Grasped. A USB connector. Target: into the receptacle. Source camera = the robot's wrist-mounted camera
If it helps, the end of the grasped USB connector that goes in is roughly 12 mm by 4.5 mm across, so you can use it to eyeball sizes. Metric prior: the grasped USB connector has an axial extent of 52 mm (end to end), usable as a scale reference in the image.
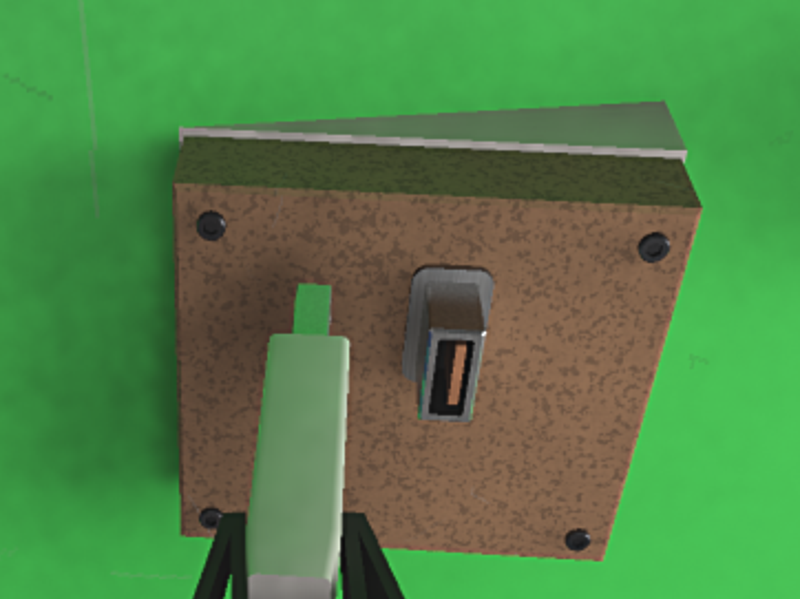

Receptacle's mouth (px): [450, 378]
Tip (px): [312, 322]
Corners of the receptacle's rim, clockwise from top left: [438, 338], [475, 340], [462, 416], [427, 414]
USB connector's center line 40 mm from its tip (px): [295, 535]
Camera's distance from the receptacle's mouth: 17.7 cm
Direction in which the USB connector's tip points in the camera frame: [0.09, -0.72, 0.69]
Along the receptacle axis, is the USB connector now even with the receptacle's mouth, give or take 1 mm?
No
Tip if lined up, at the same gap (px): [452, 392]
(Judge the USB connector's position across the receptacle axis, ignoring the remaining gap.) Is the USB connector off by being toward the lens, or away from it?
Toward the lens, 11.8 mm.
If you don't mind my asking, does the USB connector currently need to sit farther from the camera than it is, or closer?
farther
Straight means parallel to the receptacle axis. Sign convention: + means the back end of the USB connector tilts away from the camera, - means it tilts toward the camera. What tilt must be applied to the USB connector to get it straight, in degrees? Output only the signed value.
-4
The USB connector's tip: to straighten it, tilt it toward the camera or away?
Away, by 4°.
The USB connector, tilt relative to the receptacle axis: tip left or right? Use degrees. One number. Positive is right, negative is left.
1
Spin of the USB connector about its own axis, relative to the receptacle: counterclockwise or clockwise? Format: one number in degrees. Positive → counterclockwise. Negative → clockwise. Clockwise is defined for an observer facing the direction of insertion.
1
